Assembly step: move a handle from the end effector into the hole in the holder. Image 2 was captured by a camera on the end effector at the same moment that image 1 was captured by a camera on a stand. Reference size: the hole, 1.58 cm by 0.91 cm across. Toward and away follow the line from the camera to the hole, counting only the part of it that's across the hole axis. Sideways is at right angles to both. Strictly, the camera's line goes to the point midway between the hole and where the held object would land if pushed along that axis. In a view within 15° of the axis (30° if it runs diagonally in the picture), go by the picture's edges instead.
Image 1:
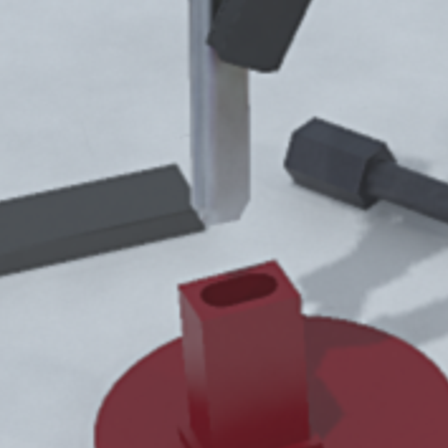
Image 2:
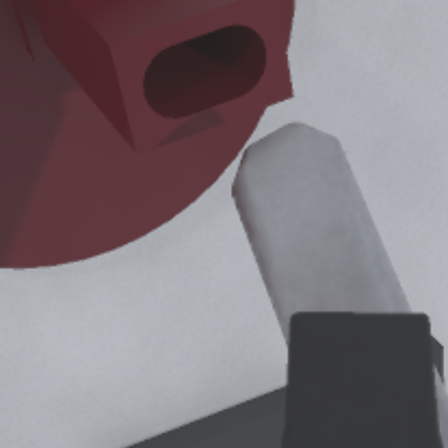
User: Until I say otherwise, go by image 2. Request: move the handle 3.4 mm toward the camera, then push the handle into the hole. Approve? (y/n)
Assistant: No. Tilt the handle's rear end 18° up in the image and 12° toward the camera, pivoting on its leading end. Twist it 23° clockwise, as seen from its rear end. Then make that move, and guide it straight in.

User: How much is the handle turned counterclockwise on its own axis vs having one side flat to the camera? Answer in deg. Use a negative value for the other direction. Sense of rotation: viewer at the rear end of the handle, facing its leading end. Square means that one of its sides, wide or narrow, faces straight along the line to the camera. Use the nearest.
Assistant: +10
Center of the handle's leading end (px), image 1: (221, 221)
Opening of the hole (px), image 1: (239, 289)
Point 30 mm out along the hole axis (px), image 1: (229, 161)
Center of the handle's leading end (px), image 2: (275, 143)
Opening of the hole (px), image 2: (205, 72)
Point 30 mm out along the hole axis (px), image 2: (320, 185)
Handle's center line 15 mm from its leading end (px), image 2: (316, 247)
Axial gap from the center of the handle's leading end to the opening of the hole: 14.9 mm
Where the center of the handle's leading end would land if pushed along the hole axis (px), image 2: (222, 91)
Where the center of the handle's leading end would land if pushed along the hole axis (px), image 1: (226, 283)
